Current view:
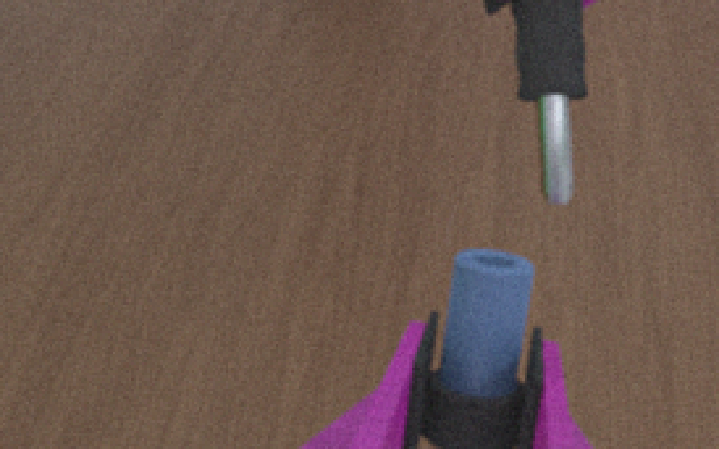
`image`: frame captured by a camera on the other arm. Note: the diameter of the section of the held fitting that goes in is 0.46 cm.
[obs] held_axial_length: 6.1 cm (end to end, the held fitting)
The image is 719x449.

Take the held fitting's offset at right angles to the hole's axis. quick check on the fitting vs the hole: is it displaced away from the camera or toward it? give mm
away from the camera, 21.3 mm
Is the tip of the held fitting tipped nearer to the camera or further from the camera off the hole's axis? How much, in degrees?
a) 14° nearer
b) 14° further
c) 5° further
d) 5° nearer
a
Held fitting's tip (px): x=557, y=204
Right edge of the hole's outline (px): x=516, y=263
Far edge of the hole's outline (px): x=496, y=254
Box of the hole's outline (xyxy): [474, 253, 516, 265]
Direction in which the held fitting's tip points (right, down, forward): [0.05, 0.99, 0.11]
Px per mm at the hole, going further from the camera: 2.1
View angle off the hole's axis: 75°
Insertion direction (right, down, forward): [-0.14, 0.92, 0.35]
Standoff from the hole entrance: 3.8 mm
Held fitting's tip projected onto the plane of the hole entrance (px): x=553, y=230
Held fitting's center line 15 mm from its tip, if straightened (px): x=574, y=99
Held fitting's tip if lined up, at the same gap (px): x=499, y=229
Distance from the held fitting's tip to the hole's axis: 22.4 mm
